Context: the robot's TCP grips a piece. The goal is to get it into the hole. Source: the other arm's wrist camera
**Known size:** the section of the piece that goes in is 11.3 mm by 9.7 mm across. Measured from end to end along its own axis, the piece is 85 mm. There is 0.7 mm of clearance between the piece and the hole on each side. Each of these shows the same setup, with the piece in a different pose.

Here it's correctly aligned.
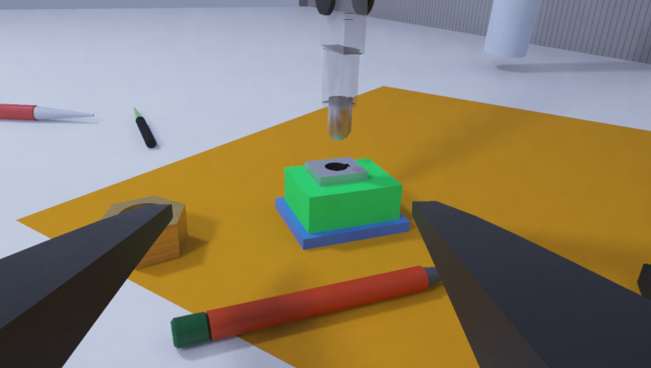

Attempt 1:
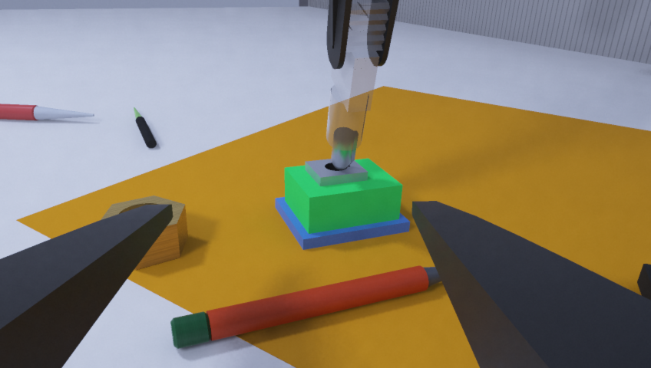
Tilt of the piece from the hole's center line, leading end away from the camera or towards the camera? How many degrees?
20° away
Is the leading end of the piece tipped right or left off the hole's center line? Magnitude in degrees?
3° left

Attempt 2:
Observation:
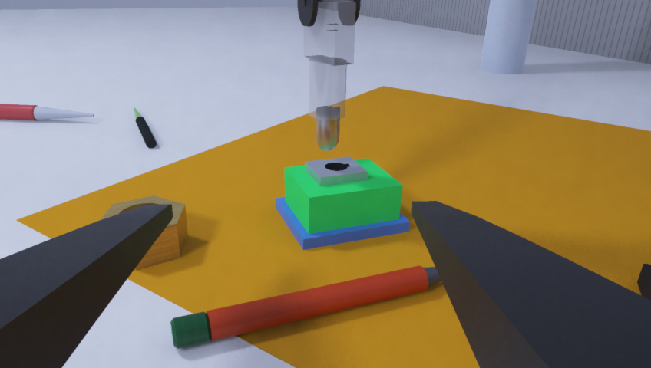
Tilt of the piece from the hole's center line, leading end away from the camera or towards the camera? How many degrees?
0°
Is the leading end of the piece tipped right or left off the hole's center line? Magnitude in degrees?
1° right

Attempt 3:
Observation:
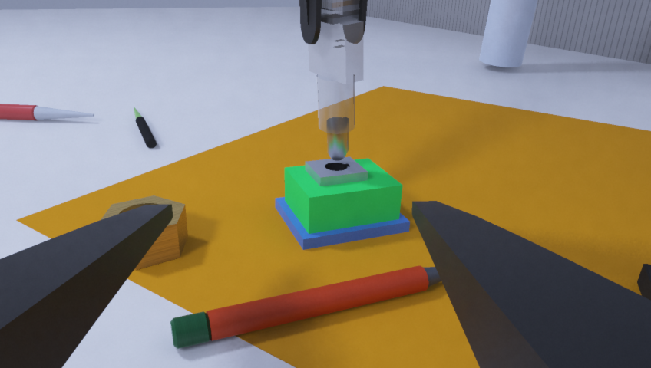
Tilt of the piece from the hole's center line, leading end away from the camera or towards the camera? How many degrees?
5° away
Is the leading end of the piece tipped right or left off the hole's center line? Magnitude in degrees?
4° right

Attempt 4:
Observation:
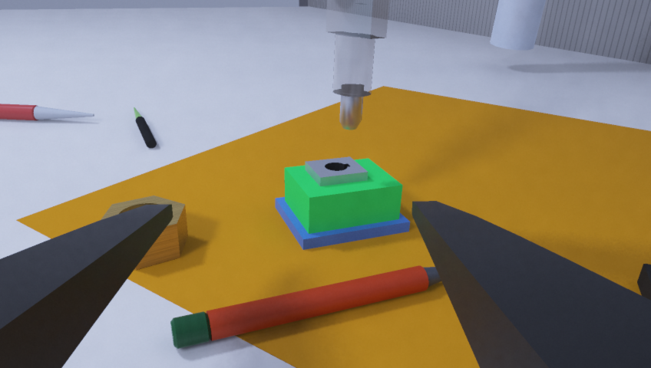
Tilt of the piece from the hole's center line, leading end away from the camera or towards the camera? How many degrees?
1° towards
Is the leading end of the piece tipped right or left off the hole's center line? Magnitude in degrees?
0°
